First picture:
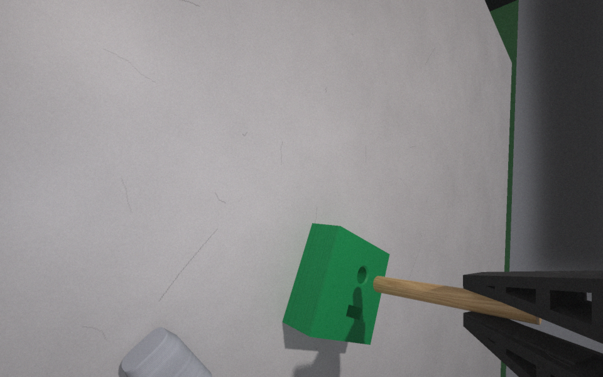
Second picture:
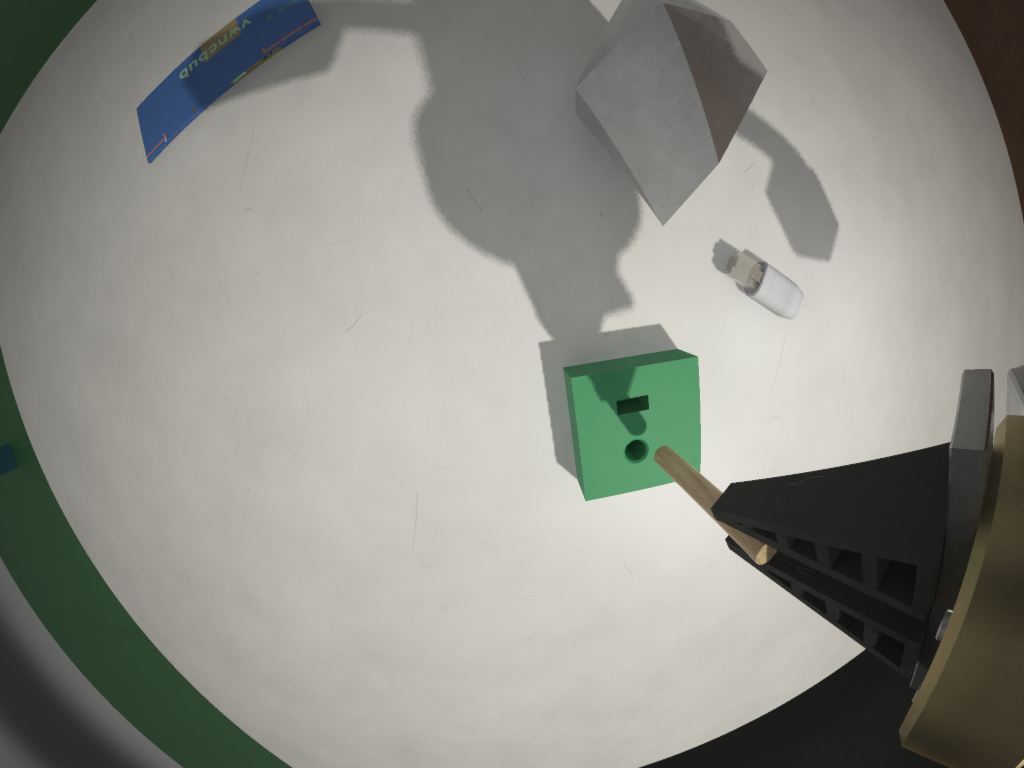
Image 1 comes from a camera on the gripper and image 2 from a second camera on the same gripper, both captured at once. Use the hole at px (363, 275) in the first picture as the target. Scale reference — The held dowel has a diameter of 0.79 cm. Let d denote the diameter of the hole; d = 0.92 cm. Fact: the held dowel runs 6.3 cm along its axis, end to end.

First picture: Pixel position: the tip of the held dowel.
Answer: [378, 284]
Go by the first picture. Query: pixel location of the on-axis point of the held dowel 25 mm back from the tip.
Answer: [426, 292]
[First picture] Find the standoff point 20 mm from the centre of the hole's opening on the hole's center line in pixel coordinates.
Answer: [396, 283]
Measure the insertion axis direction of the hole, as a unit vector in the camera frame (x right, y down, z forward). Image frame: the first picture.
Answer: [-0.68, 0.00, 0.73]
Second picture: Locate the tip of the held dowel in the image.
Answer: [662, 455]
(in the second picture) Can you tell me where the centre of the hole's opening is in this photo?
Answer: [636, 451]
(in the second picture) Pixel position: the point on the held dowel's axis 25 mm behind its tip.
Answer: [697, 486]
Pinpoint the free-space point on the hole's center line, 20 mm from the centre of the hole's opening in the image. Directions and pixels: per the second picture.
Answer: [652, 472]
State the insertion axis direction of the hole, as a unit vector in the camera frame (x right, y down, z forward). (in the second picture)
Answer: [-0.03, -0.23, 0.97]
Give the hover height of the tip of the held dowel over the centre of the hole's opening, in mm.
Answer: 14
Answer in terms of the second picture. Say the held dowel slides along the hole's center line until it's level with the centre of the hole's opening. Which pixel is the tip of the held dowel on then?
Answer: [650, 441]
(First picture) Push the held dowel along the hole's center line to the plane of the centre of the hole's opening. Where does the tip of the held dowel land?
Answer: [355, 278]
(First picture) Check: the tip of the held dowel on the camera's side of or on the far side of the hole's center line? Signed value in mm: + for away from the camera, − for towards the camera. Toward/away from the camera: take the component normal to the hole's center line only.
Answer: -7
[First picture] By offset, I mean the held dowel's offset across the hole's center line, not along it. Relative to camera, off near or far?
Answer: Near
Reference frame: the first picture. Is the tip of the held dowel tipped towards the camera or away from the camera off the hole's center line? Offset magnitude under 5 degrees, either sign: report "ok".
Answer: Away
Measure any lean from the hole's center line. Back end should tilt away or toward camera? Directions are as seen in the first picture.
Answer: away
